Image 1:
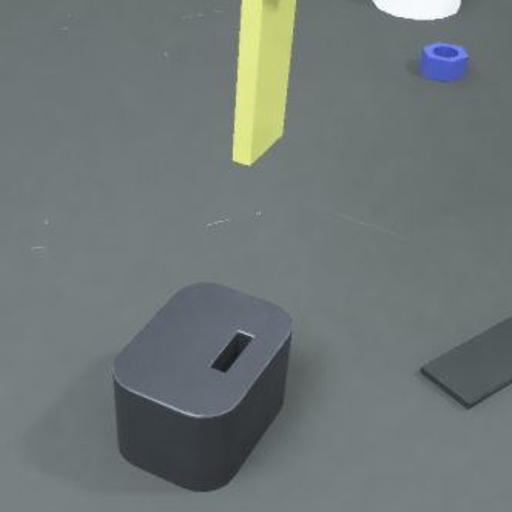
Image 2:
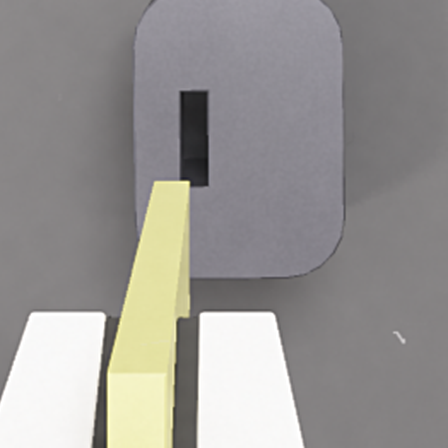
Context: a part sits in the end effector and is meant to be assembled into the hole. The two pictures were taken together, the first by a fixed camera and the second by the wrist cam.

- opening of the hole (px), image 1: (232, 351)
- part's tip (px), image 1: (257, 148)
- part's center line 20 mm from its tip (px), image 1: (264, 62)
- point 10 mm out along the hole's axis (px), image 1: (233, 322)
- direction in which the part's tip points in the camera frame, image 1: [-0.02, 0.72, 0.70]
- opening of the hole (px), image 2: (194, 139)
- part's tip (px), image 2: (172, 245)
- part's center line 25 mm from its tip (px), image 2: (163, 306)
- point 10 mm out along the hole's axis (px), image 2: (193, 149)
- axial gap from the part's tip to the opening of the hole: 6.04 cm
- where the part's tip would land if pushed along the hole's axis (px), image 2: (182, 156)
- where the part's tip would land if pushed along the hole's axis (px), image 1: (244, 347)
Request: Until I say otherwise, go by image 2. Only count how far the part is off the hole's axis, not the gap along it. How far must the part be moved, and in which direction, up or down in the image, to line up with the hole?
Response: 3.0 mm up
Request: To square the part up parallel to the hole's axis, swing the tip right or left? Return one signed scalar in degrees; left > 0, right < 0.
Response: 1
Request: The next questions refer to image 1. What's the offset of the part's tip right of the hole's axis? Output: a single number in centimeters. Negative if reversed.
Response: 0.32
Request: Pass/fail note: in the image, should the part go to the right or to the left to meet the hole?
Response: To the left
